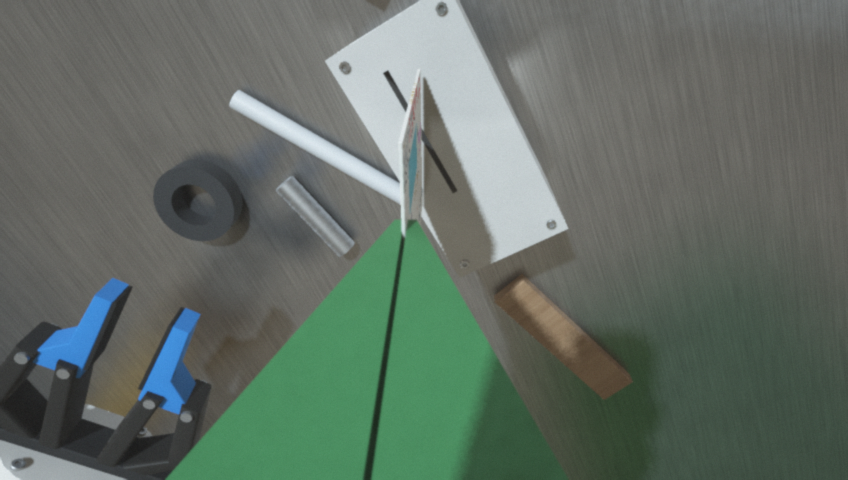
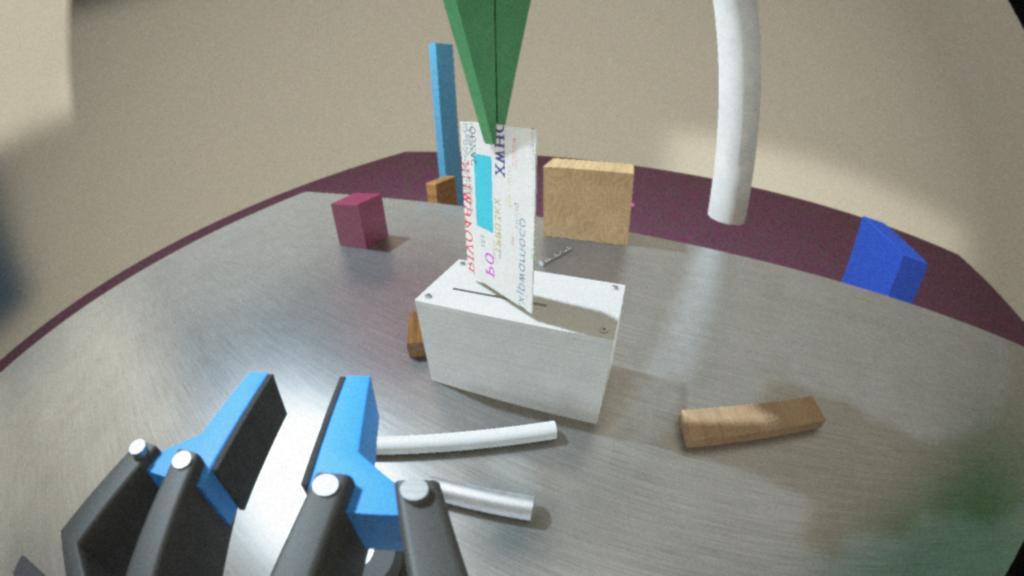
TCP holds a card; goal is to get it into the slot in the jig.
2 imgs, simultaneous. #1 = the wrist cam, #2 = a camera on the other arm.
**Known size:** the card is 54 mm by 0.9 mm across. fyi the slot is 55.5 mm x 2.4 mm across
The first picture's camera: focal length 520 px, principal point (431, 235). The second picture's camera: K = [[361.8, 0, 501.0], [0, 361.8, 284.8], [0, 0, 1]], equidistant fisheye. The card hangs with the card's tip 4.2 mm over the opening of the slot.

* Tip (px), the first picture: (420, 140)
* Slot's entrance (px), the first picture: (422, 134)
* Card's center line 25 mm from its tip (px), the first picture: (417, 162)
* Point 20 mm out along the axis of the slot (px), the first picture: (418, 150)
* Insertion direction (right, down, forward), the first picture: [0.05, -0.45, 0.89]
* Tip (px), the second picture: (497, 291)
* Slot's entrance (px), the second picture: (497, 296)
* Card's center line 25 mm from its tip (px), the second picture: (496, 248)
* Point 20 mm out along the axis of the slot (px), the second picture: (495, 263)
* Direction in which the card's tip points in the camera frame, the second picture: [0.01, 0.86, 0.51]
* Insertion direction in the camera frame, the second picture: [0.04, 0.86, 0.50]
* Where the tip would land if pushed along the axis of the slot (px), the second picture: (497, 297)
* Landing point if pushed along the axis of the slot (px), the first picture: (421, 137)
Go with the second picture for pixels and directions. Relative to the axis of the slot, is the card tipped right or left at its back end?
Right
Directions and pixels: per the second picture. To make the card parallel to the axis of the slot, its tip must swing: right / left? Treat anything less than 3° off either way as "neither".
neither
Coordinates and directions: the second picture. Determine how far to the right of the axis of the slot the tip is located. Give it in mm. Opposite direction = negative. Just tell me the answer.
0
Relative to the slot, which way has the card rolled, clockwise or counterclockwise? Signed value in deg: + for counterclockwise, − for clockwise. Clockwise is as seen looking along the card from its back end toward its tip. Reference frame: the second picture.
-29
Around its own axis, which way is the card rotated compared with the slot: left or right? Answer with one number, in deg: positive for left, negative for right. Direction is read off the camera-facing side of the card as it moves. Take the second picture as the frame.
29
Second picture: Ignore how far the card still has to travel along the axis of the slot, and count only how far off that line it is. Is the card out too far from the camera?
No
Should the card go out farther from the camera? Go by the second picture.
Yes
